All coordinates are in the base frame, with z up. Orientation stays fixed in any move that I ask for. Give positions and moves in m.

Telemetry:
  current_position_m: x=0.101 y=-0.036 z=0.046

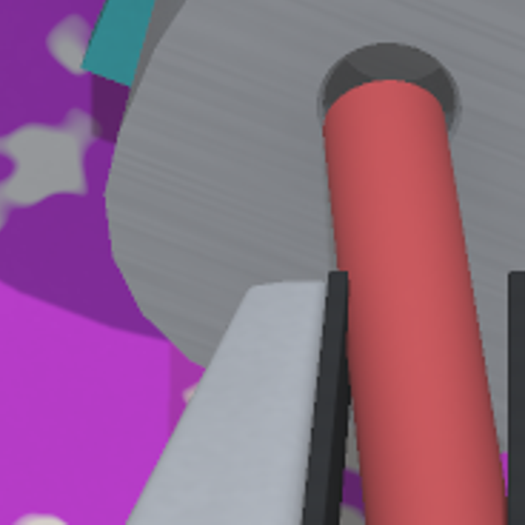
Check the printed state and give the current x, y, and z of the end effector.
x=0.101 y=-0.036 z=0.046
